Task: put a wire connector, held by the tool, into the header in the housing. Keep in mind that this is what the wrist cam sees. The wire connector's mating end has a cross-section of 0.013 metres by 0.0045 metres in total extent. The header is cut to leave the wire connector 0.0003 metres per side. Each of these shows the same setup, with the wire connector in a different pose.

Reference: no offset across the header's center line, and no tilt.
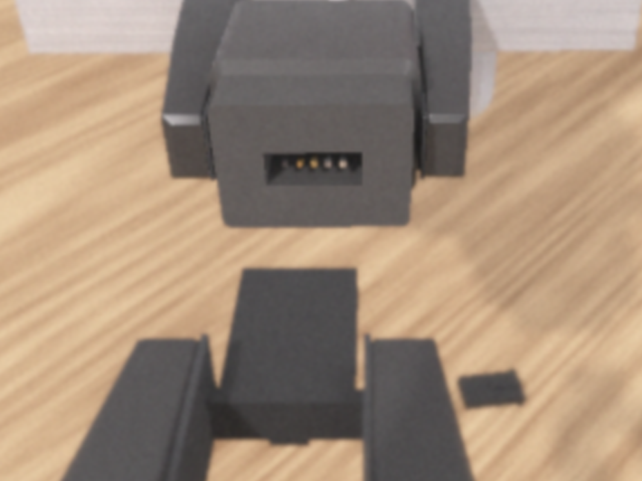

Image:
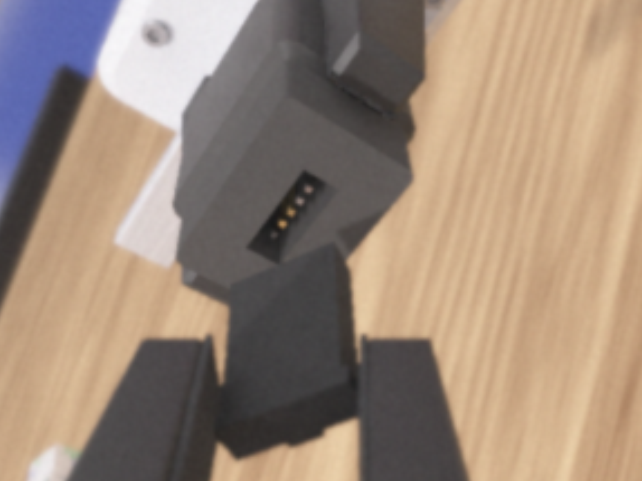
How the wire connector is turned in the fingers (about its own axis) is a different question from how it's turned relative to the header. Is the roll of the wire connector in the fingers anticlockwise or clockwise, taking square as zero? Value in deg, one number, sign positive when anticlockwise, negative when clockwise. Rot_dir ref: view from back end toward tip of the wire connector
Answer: 24.3
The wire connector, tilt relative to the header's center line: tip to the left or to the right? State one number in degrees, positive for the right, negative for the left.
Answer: 0.2
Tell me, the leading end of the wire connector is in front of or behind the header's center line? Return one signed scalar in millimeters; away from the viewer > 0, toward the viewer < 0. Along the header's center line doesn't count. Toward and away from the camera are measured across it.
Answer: -0.1
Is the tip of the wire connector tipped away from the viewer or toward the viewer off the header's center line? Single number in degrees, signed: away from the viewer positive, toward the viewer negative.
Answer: -0.3
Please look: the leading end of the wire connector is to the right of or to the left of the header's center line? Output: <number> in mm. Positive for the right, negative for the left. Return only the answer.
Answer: 0.0
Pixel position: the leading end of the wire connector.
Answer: (290, 275)
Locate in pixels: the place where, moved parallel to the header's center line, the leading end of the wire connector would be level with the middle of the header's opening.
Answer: (291, 218)

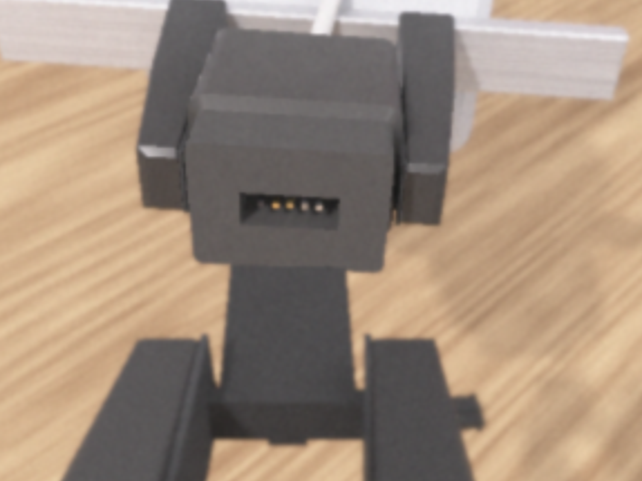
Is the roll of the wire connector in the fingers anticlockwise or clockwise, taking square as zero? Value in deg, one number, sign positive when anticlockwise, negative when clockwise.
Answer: -4.3
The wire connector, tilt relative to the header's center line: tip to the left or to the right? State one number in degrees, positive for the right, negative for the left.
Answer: -4.0
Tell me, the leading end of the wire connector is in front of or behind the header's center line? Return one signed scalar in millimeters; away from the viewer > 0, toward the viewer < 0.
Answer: -4.1
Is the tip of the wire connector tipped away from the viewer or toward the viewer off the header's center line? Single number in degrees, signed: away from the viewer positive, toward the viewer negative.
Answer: -0.1
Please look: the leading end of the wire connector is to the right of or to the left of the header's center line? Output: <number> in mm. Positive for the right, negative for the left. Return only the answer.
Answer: 1.0
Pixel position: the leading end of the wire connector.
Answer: (288, 280)
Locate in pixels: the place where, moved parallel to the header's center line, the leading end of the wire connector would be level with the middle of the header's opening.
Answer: (300, 186)

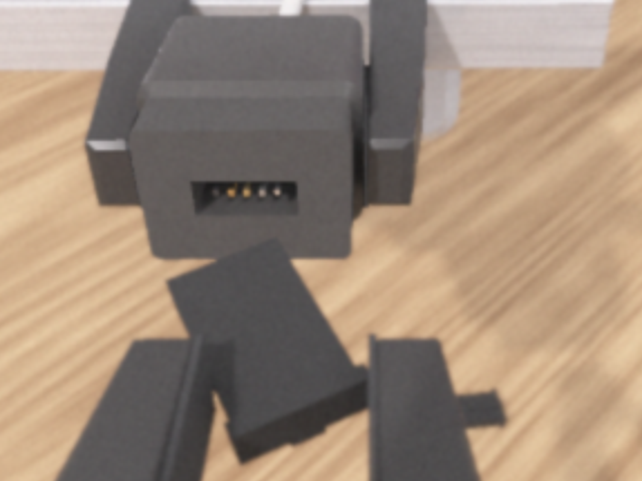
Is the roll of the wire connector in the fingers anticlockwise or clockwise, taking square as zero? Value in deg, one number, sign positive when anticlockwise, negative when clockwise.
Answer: 3.6
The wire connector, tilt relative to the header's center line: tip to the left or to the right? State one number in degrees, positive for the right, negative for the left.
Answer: -28.3
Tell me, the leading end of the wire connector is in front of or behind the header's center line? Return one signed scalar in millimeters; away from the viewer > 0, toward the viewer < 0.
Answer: -1.7
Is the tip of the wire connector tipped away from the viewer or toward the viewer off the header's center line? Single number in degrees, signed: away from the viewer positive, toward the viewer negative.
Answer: -2.6
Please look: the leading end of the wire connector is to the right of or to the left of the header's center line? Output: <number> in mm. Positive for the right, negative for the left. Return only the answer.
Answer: -0.5
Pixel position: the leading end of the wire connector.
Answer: (224, 270)
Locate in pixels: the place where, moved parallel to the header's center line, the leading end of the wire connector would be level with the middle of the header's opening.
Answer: (244, 186)

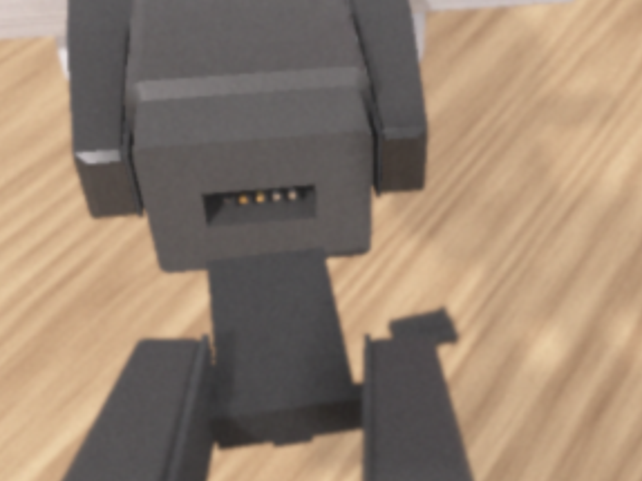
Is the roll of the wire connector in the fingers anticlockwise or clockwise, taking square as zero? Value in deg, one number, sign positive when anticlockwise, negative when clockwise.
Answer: -0.5
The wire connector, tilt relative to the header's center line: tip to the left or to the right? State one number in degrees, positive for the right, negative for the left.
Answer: -2.2
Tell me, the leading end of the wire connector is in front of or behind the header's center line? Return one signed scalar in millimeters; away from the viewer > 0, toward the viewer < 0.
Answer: 0.0
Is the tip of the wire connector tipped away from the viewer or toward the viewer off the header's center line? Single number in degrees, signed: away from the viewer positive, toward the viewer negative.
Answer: -0.4
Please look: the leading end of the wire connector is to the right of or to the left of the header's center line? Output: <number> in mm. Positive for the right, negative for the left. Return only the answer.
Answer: 0.0
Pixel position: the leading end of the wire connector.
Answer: (266, 267)
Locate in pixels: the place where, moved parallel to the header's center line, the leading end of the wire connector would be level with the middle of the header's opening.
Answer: (260, 206)

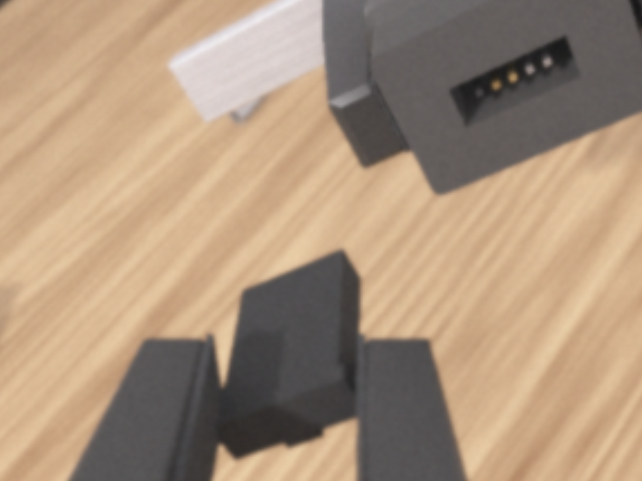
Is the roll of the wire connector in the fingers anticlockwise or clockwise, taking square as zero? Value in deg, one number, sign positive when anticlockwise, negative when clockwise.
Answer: 25.9
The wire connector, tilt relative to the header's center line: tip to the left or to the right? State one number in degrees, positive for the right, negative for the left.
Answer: -2.7
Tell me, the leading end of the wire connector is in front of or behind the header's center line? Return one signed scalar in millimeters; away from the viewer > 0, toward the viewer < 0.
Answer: 18.8
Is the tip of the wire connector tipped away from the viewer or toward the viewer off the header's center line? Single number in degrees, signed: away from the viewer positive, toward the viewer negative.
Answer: -0.8
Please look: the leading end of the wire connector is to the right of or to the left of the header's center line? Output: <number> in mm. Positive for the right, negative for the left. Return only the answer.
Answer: -23.1
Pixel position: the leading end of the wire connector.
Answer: (301, 282)
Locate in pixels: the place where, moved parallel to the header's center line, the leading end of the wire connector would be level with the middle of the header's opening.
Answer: (312, 226)

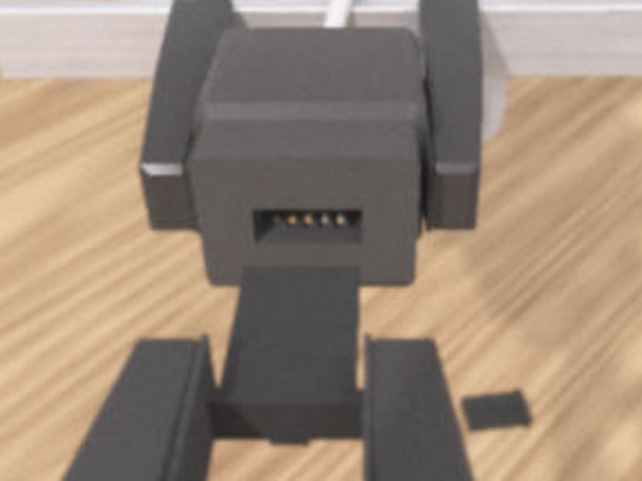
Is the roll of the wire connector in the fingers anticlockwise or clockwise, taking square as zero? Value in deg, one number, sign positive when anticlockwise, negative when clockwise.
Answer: 0.0
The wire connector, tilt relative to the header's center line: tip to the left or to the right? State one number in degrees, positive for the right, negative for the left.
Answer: 0.6
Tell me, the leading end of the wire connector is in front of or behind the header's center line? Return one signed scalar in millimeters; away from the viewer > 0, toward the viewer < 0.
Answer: 0.0
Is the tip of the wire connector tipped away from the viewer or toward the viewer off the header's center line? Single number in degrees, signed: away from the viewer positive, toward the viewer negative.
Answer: 0.0
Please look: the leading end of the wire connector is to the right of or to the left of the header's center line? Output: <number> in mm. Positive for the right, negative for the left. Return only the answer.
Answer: 0.1
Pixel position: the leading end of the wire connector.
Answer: (303, 280)
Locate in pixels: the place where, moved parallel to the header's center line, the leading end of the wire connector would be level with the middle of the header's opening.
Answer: (308, 226)

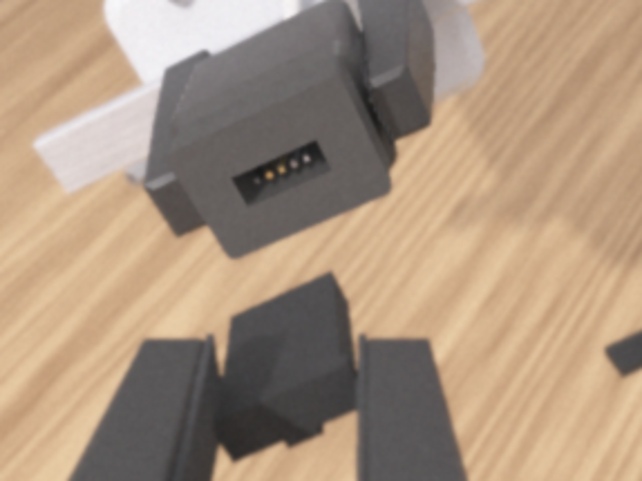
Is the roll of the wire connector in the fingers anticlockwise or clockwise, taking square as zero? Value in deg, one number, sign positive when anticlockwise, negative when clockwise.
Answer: 24.4
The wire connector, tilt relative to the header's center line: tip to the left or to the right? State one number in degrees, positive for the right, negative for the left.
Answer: -1.6
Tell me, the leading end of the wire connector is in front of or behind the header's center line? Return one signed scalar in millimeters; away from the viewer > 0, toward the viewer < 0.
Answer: 3.0
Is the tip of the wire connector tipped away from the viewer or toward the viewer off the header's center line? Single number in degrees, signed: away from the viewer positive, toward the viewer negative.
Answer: 6.6
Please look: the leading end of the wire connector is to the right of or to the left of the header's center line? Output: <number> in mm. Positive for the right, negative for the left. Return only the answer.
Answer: 2.8
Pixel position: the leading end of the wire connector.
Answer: (289, 307)
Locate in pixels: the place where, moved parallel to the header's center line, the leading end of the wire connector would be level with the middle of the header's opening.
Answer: (298, 196)
